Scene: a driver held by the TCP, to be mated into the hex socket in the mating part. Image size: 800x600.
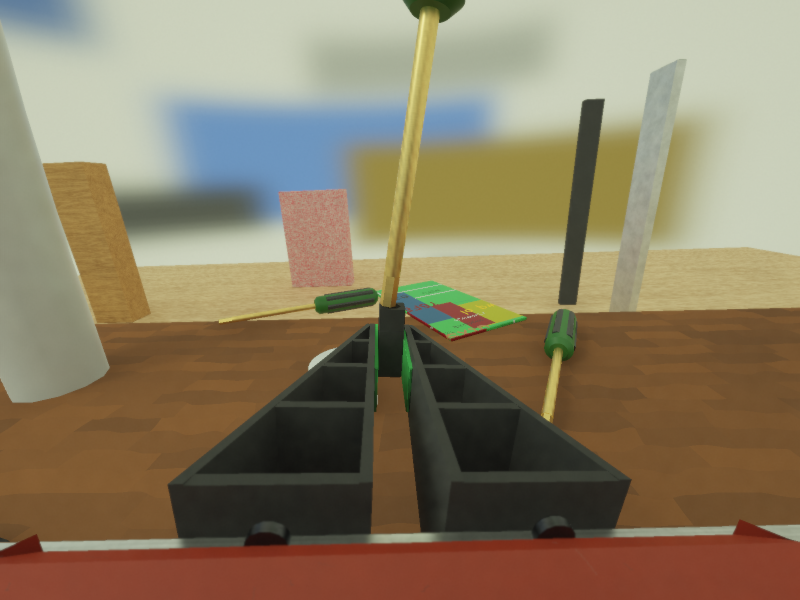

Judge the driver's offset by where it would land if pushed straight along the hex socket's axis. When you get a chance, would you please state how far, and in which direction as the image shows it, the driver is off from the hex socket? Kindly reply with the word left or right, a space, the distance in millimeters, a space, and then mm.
left 1.5 mm

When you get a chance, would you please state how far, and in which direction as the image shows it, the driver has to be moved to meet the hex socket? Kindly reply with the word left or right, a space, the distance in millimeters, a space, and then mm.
right 1.5 mm

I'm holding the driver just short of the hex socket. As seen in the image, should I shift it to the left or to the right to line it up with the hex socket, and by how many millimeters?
To the right, 1.5 mm

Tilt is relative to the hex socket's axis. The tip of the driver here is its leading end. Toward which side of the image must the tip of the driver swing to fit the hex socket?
Right

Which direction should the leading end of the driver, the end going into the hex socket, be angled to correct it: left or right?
right
